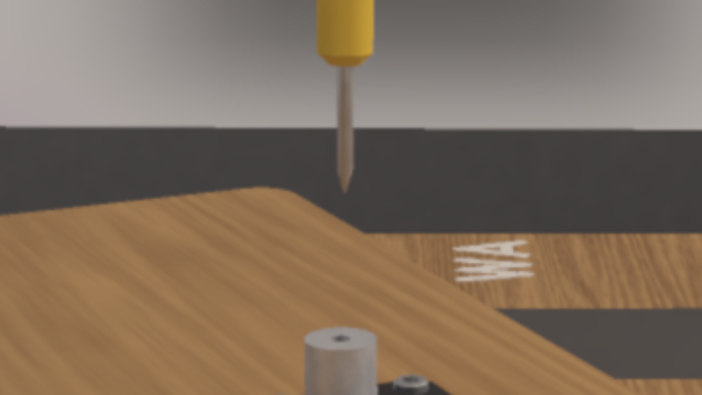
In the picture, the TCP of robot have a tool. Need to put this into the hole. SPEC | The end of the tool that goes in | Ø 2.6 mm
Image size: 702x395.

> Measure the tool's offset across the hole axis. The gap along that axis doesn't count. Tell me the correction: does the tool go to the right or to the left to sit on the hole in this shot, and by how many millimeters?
To the left, 1.0 millimeters

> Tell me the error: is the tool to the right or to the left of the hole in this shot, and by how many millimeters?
To the right, 1.0 millimeters
